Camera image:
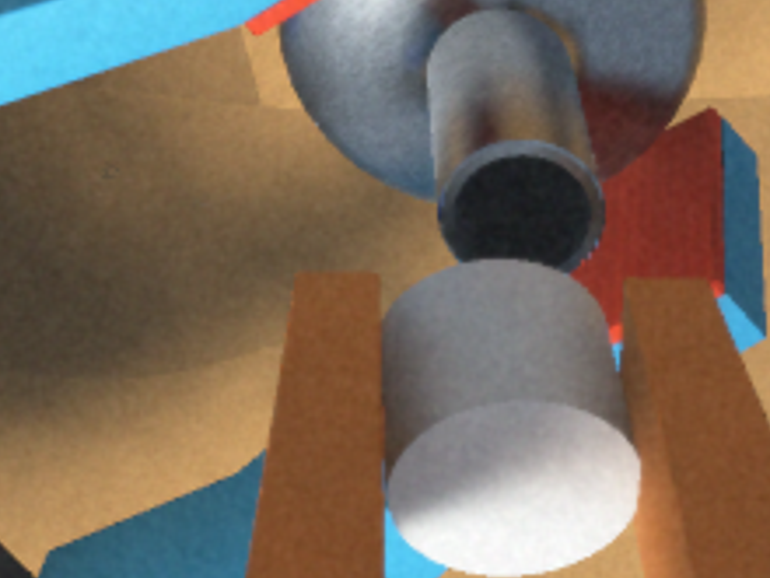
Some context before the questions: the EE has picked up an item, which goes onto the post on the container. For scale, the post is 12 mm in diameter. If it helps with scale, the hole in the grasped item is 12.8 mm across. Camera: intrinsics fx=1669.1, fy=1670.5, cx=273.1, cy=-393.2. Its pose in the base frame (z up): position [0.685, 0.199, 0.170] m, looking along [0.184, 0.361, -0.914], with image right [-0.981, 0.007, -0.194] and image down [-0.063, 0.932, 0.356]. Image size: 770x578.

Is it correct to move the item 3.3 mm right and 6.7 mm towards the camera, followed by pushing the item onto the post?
No. Swing the item's back end 11° towards the camera, pivoting on its leading end. Then make that move, and slide it straight on.

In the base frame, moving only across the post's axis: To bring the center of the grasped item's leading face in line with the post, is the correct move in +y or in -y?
-y

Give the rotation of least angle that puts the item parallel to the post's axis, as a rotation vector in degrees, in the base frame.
[10, 3, 2]

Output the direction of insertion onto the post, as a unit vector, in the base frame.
[0.15, 0.12, -0.98]

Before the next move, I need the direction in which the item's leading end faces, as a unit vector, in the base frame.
[0.21, -0.07, -0.98]
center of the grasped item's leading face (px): x=491, y=342
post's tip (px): x=521, y=215
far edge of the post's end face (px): x=531, y=288
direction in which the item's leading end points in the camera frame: [-0.01, -0.42, 0.91]
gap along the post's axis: 4.4 mm
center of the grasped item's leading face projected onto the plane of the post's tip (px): x=486, y=301
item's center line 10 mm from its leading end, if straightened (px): x=503, y=447
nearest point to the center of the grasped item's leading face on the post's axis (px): x=527, y=254
